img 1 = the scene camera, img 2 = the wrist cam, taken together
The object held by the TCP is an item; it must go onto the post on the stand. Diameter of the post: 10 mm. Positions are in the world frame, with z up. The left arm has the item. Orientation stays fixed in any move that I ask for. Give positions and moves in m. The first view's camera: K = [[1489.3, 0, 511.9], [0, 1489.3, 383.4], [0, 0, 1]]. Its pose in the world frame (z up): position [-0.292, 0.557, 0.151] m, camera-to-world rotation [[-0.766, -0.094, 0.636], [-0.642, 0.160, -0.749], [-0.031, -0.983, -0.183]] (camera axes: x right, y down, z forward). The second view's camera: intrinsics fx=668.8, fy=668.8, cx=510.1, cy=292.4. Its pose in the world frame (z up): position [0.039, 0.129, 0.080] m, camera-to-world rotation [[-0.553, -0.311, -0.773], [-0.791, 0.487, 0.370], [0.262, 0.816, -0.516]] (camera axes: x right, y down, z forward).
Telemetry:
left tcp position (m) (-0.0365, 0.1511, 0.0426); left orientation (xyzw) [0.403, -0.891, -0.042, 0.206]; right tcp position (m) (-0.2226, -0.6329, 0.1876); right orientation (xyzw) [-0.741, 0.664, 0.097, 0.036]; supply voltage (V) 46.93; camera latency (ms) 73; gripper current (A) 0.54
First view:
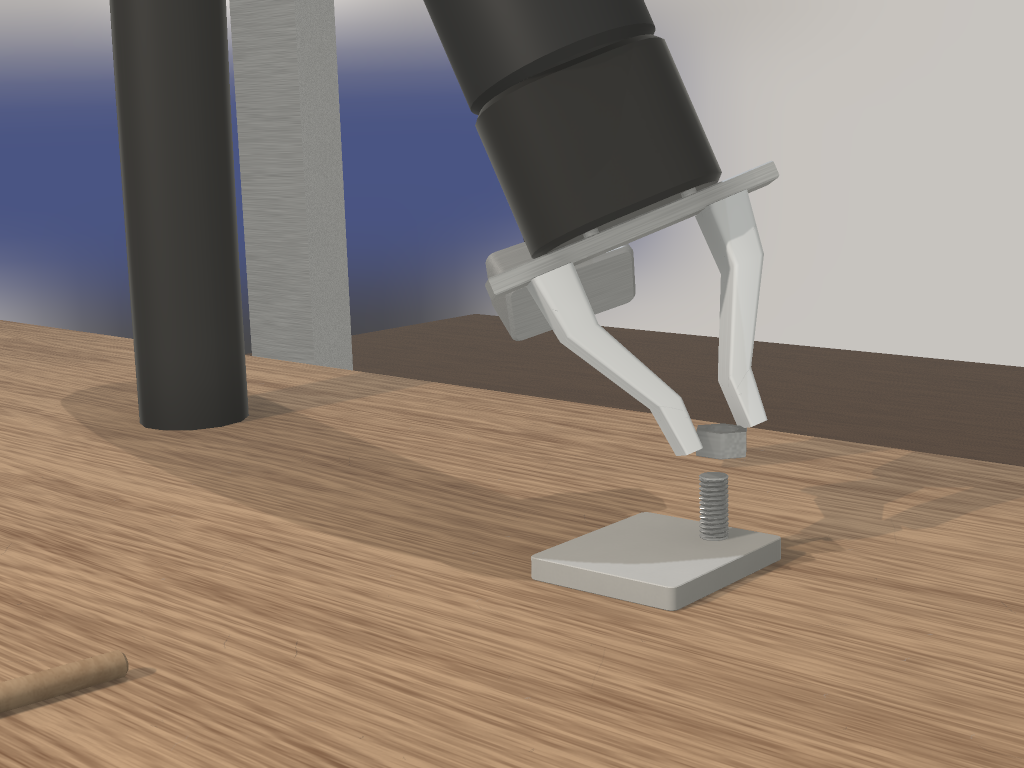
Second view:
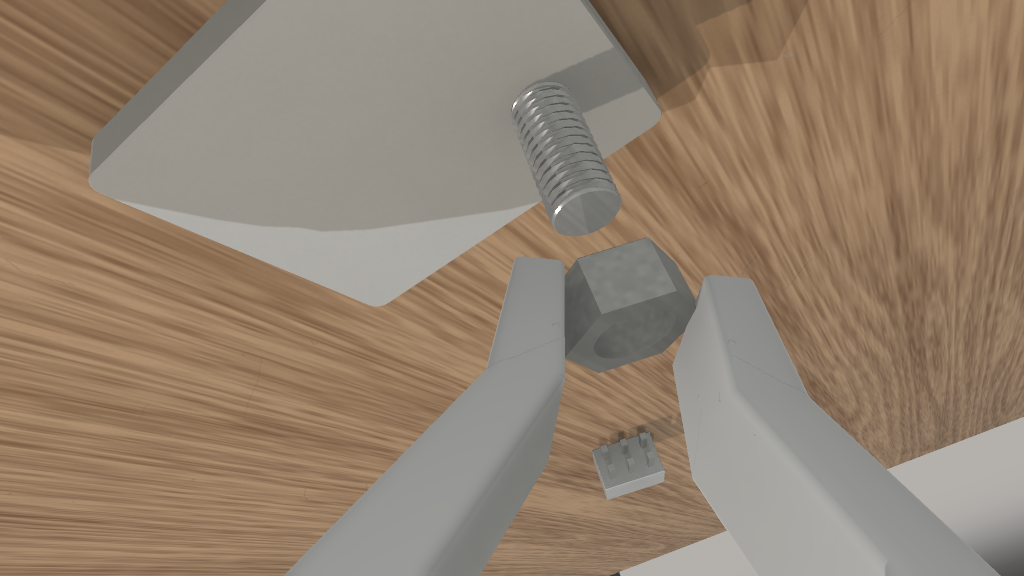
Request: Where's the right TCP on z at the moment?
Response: 0.1876 m
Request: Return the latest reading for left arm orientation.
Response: [0.403, -0.891, -0.042, 0.206]
